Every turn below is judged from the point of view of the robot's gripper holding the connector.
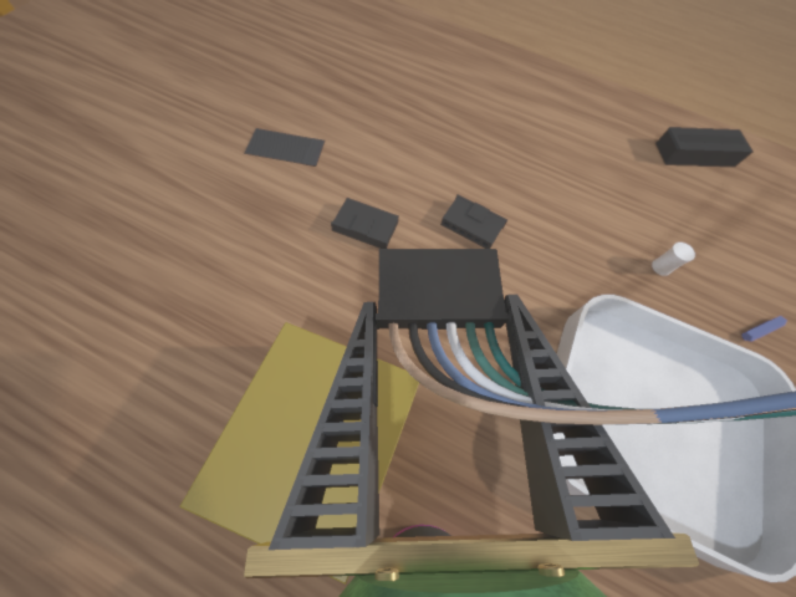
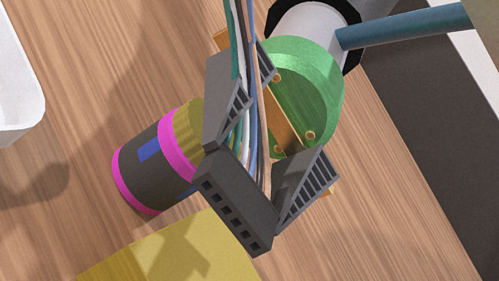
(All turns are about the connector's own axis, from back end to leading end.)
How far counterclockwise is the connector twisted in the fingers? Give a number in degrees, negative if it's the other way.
-5
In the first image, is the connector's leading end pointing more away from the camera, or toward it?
away
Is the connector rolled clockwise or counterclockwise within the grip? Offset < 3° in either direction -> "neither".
clockwise
